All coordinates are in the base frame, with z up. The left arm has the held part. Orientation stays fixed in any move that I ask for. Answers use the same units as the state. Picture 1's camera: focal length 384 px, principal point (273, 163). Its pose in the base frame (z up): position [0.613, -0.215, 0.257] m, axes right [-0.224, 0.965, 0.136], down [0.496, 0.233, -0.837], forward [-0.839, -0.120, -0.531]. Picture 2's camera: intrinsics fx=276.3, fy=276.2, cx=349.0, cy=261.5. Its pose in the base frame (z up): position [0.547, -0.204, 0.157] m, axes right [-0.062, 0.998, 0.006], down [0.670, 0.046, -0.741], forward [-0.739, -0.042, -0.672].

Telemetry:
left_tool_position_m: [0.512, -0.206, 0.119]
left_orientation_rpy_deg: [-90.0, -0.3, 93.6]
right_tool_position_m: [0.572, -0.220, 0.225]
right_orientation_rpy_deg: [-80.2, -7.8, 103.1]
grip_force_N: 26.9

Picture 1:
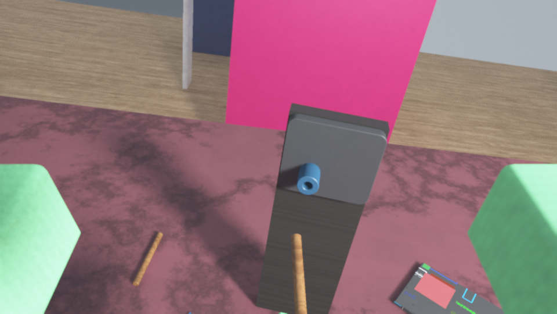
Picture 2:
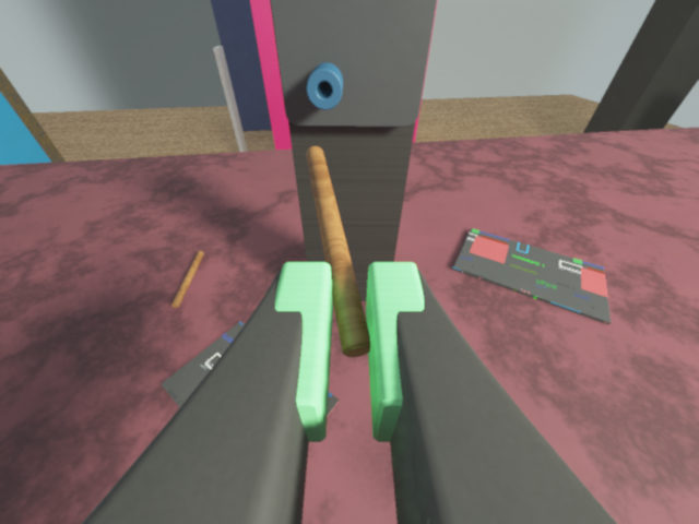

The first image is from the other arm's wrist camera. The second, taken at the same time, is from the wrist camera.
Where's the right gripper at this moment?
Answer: [0.572, -0.220, 0.225]

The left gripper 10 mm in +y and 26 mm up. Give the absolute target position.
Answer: [0.512, -0.196, 0.145]
